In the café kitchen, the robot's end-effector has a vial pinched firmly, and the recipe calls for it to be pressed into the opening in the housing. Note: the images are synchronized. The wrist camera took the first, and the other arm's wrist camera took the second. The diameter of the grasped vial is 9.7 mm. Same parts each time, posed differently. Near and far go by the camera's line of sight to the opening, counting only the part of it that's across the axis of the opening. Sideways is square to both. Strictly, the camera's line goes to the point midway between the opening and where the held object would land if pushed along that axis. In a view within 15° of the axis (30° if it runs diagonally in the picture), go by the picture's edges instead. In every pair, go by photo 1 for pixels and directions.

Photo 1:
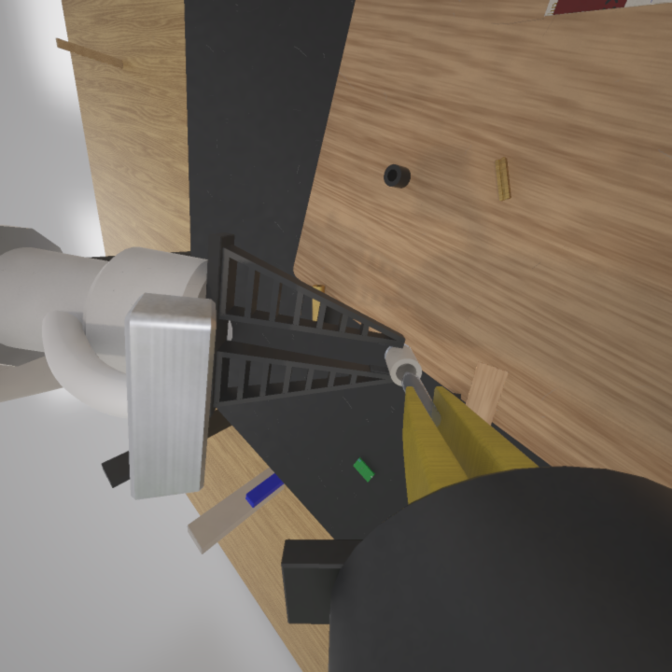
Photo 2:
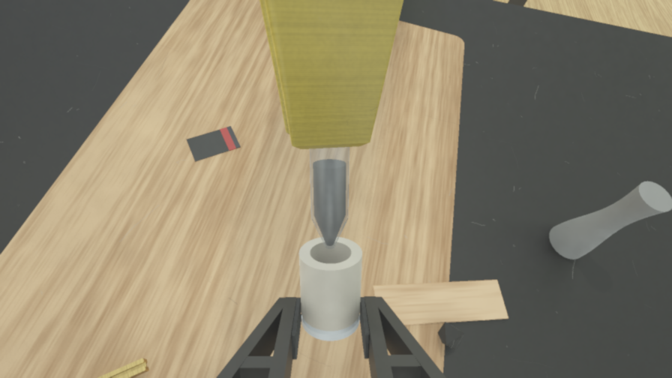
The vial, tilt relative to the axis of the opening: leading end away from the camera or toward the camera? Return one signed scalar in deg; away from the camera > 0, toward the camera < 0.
-0.8

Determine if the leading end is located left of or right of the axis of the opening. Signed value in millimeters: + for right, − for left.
0.1

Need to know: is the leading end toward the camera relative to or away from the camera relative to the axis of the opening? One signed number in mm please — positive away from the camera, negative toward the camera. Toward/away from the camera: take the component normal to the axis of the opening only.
-0.2

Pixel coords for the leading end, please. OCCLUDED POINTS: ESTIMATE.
(406,373)

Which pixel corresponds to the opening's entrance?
(406,372)

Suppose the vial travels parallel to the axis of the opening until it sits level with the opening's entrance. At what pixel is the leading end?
(406,372)

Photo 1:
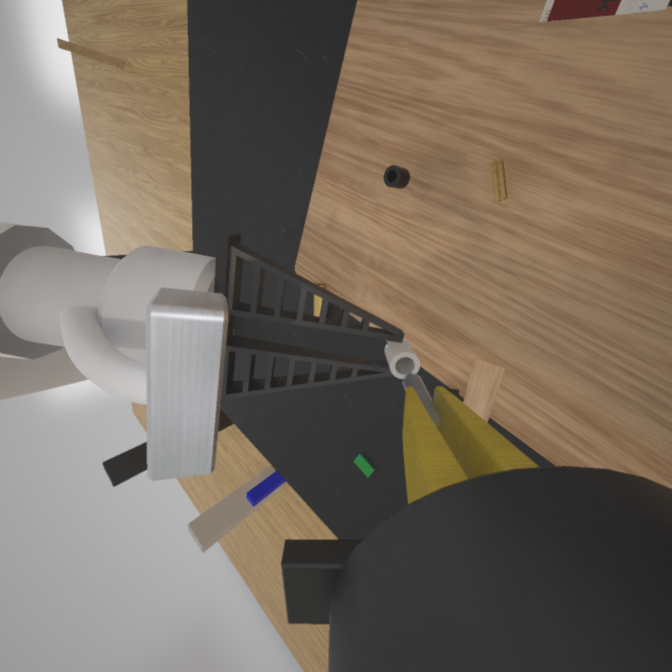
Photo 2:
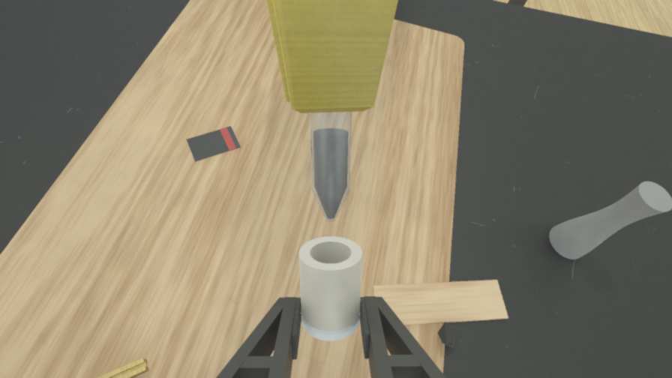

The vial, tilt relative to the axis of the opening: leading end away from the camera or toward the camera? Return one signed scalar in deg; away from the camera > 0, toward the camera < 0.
0.0

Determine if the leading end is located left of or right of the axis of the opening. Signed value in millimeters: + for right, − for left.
0.0

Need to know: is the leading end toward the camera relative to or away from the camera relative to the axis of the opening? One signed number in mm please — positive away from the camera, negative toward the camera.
0.0

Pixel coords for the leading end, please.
(408,373)

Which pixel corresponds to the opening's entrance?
(405,365)

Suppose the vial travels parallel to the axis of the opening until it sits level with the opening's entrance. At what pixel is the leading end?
(405,365)

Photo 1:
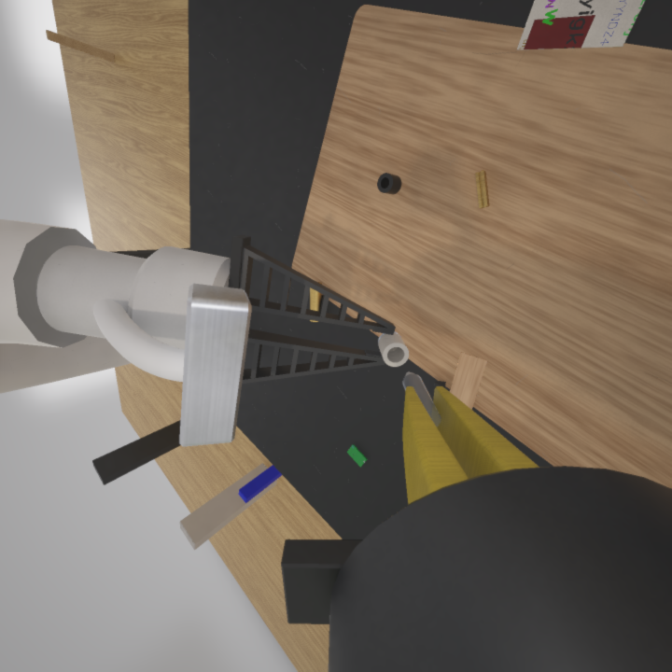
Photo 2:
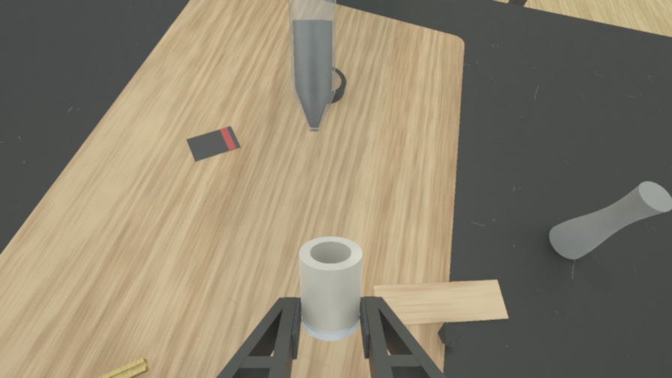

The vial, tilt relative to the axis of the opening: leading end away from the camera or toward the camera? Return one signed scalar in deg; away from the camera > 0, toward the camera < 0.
0.8

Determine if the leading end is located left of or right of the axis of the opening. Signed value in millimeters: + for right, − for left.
1.9

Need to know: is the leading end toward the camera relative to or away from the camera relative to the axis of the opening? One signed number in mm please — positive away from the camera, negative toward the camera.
-3.5

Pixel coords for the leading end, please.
(408,373)

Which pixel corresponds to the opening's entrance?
(395,354)

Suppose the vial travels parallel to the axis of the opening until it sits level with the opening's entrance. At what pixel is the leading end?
(396,349)

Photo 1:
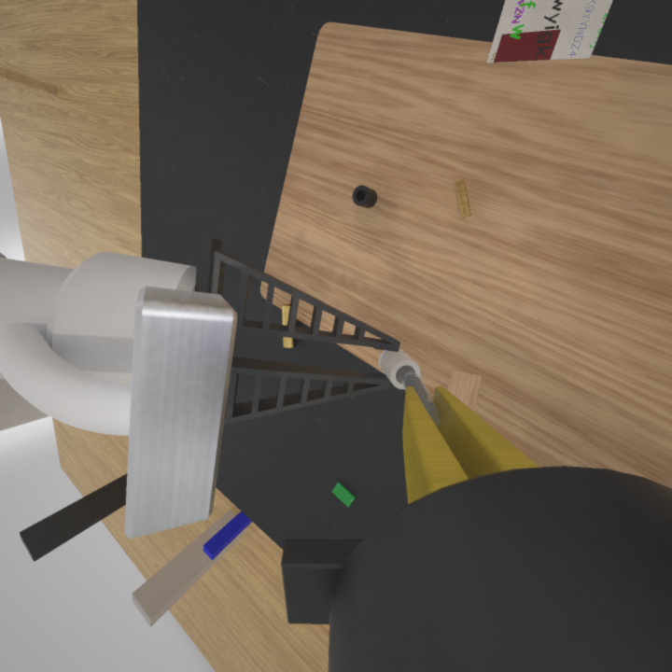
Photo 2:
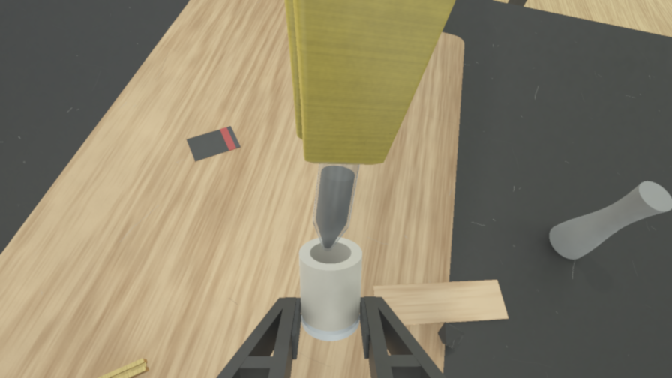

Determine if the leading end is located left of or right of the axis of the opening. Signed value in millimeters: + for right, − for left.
1.5

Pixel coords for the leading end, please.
(408,373)

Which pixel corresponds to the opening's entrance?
(405,375)

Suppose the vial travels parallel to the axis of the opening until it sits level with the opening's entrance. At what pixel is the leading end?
(408,373)
